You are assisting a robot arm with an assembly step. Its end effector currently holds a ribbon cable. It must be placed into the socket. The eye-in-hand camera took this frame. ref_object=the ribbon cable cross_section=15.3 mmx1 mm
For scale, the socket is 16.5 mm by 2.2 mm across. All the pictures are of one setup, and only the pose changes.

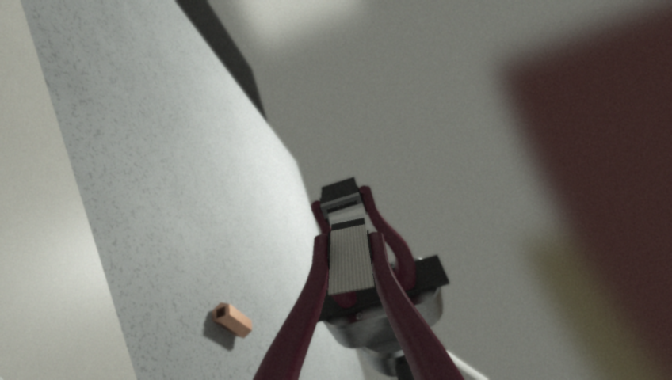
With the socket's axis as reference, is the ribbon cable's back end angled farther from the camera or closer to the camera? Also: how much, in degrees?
Farther, 5°
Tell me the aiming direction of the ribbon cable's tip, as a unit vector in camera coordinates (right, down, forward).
[0.01, -0.38, 0.93]
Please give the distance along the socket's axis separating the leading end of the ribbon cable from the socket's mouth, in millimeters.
21.4 mm

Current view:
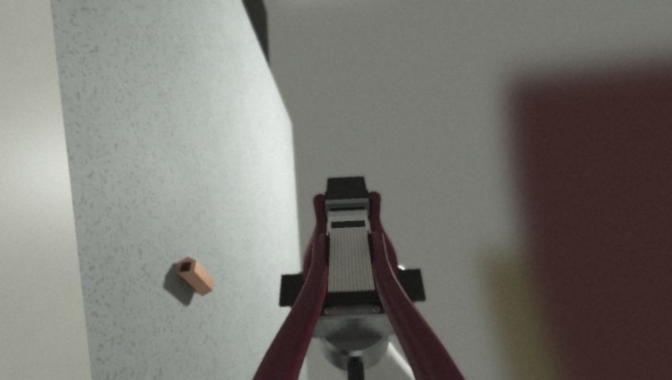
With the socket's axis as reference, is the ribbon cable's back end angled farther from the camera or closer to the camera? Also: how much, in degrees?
0°
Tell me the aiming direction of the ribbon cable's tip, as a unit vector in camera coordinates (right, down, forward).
[0.01, -0.38, 0.93]
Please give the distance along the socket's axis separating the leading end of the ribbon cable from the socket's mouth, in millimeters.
8.9 mm

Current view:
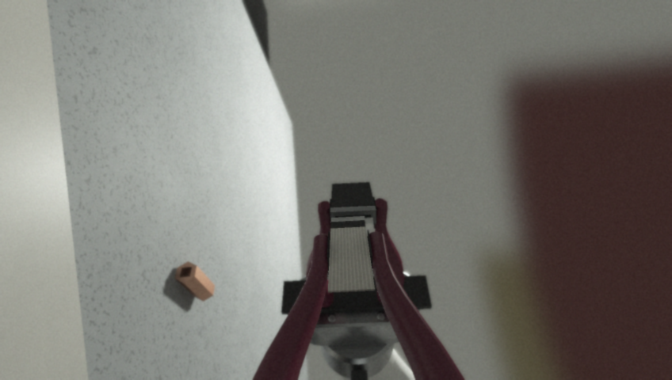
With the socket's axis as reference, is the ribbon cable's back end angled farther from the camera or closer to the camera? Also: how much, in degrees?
0°
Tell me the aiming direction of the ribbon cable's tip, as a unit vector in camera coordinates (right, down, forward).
[0.01, -0.38, 0.93]
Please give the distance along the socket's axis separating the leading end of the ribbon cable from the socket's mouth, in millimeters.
2.1 mm

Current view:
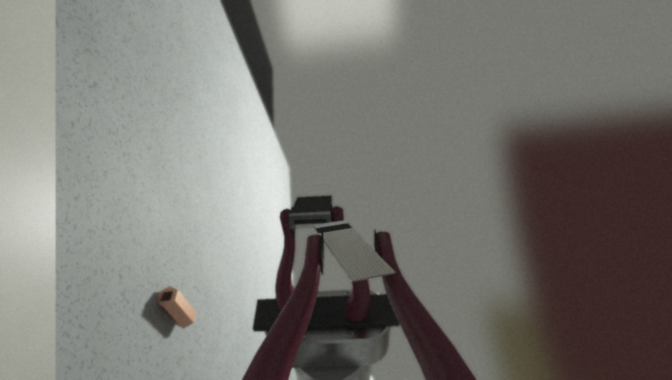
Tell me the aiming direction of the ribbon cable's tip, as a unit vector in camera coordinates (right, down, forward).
[-0.29, -0.25, 0.93]
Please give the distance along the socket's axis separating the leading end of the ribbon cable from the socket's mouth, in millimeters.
16.9 mm

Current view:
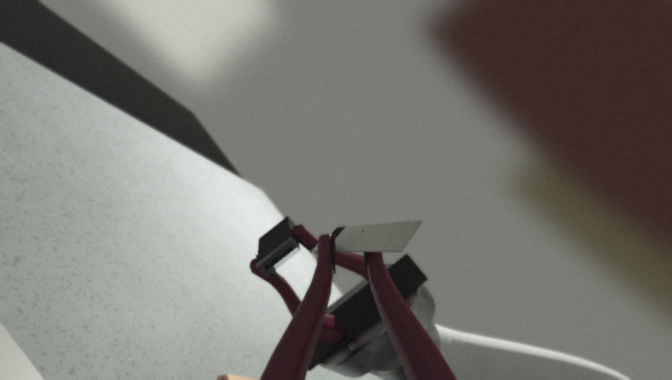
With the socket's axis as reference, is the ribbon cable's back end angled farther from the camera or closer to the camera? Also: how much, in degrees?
Closer, 17°
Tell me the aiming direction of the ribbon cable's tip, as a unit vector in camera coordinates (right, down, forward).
[-0.60, 0.13, 0.79]
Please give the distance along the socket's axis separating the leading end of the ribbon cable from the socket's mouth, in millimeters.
8.1 mm

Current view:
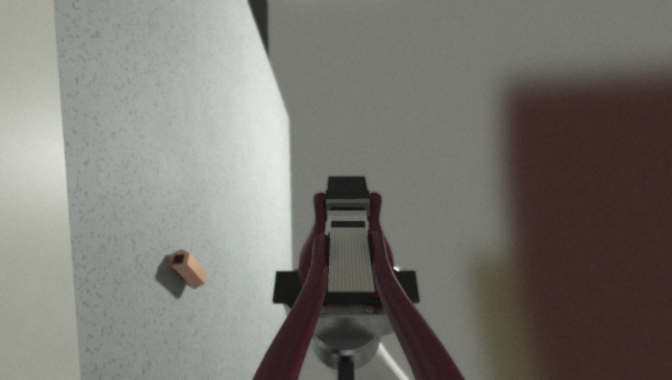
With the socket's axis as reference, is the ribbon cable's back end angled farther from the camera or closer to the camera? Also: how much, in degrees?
0°
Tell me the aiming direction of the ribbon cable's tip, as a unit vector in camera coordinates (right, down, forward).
[0.01, -0.39, 0.92]
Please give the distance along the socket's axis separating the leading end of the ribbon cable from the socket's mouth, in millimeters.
8.1 mm

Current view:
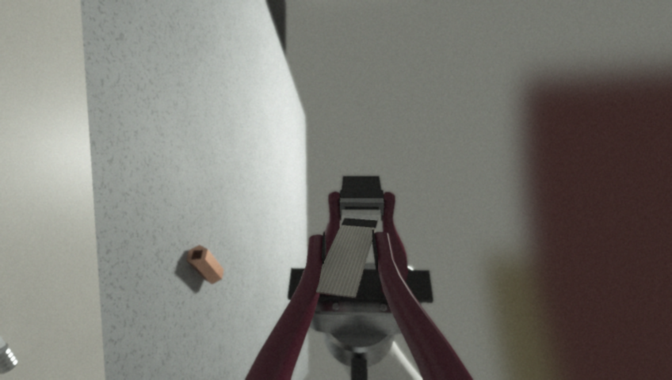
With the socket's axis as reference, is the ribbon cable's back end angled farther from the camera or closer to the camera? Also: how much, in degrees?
Farther, 3°
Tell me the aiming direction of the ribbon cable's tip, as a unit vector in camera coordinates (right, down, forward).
[0.25, -0.43, 0.87]
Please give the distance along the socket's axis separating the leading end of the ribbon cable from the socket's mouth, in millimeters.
11.1 mm

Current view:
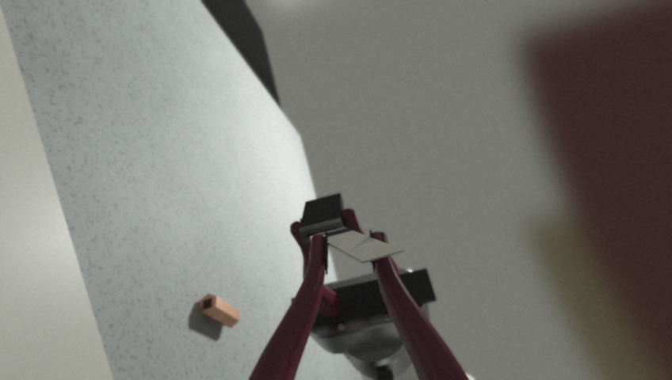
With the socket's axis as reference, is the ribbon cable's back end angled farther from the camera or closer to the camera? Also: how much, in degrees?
Closer, 21°
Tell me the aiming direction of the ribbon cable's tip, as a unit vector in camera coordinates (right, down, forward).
[-0.35, -0.05, 0.94]
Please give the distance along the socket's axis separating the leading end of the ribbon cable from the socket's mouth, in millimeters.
7.5 mm
